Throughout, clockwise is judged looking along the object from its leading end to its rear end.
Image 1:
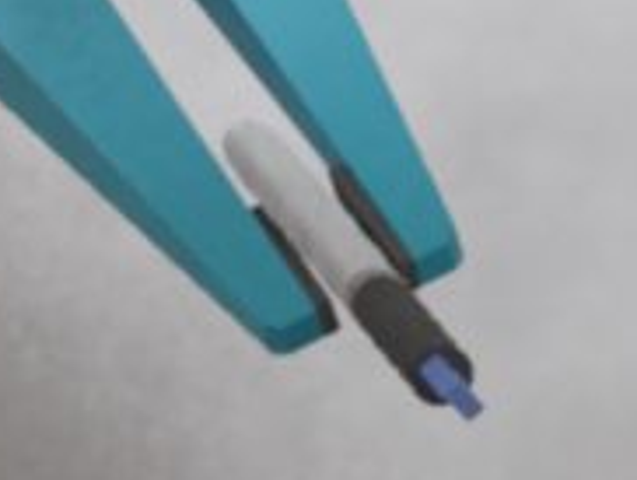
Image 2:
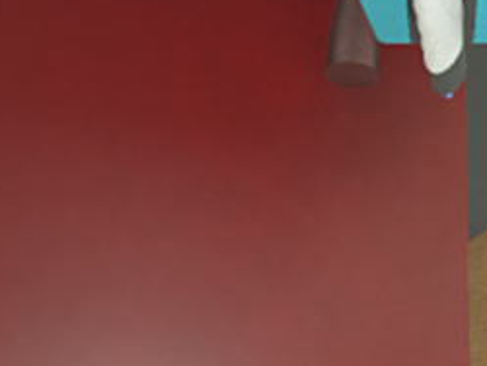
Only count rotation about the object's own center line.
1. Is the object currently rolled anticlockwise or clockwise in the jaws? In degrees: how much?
17° anticlockwise

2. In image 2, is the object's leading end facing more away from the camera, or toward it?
away
